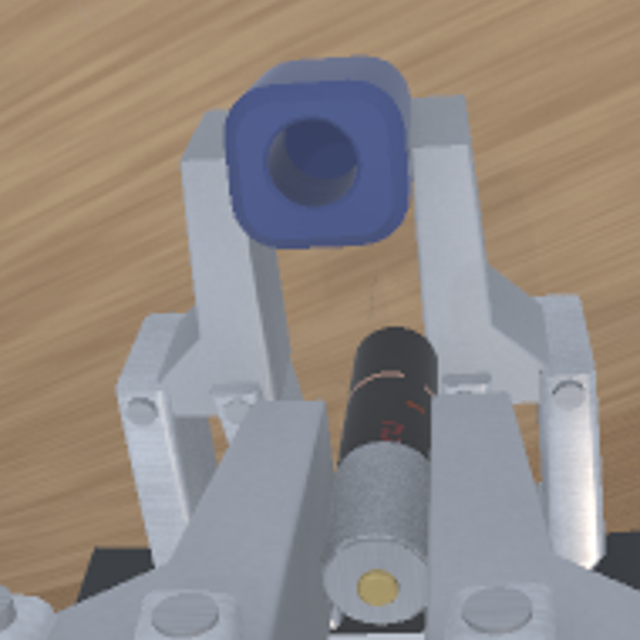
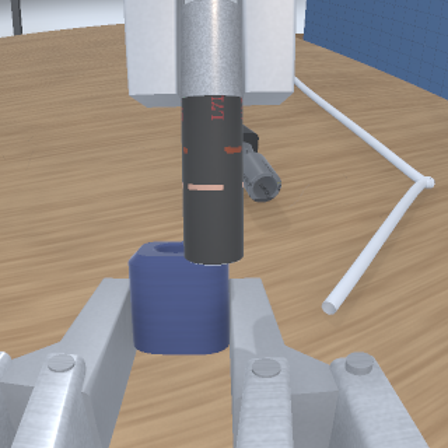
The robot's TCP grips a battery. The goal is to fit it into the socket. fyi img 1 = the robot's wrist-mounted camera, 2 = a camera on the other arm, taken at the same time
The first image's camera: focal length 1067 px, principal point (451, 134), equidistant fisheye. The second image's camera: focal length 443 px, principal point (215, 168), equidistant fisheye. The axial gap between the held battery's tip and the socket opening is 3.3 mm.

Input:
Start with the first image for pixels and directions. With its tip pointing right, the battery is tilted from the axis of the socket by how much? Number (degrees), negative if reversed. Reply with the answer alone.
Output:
-1

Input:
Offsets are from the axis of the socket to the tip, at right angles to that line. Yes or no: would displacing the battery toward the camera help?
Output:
Yes

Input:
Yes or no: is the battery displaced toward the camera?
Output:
No

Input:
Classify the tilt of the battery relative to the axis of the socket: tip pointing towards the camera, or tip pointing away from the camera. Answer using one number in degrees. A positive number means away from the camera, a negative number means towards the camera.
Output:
-2

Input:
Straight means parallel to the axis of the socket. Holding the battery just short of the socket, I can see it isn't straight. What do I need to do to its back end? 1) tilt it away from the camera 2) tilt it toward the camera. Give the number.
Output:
2
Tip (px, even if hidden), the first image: (396, 363)
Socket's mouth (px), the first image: (311, 165)
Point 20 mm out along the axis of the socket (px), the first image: (287, 212)
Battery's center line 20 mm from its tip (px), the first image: (389, 445)
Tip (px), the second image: (213, 257)
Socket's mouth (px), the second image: (178, 247)
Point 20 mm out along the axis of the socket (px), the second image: (176, 161)
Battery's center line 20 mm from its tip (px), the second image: (212, 143)
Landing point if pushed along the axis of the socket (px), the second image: (214, 275)
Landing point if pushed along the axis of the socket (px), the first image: (397, 352)

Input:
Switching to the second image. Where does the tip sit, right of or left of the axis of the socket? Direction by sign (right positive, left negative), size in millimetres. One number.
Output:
7.0

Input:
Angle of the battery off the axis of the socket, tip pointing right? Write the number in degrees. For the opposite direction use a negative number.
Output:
0
